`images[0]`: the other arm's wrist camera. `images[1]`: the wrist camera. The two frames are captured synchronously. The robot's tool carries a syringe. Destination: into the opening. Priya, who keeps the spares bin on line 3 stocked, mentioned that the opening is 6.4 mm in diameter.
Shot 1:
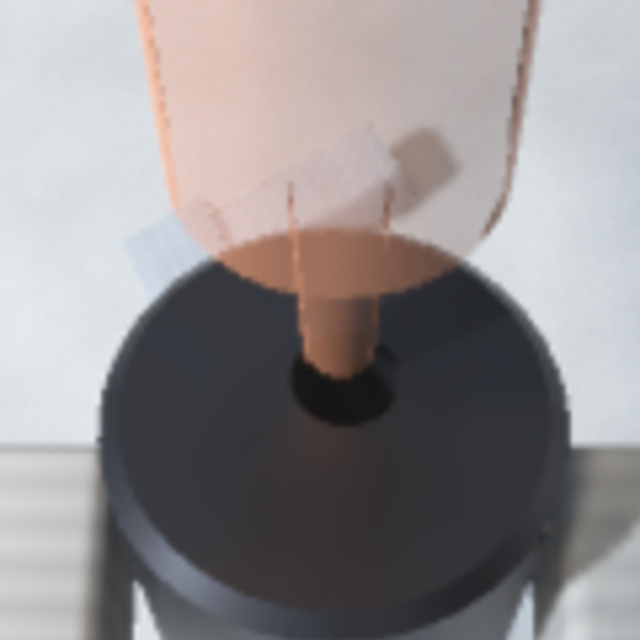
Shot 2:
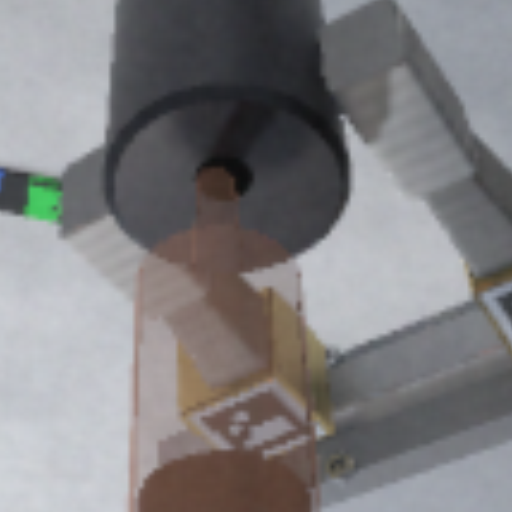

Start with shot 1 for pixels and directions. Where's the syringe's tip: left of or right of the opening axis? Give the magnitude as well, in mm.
0.4 mm left

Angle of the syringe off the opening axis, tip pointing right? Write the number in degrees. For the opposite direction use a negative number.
0.0

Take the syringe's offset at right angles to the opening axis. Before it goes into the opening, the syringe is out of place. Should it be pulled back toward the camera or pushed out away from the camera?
Pulled back

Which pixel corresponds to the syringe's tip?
(339,345)

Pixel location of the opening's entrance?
(345,378)

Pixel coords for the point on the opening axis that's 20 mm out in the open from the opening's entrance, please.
(347,151)

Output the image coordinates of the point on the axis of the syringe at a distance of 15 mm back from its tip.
(339,178)

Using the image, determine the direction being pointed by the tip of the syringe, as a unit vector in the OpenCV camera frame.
[0.05, 0.48, 0.88]

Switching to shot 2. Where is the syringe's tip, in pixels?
(215,182)

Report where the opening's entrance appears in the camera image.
(223,178)

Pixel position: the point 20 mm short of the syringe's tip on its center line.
(219,309)

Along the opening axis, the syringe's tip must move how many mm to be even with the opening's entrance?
1.7 mm

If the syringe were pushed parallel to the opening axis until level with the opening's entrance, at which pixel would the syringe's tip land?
(215,172)

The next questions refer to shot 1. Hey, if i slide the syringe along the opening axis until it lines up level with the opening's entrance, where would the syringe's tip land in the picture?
(339,360)
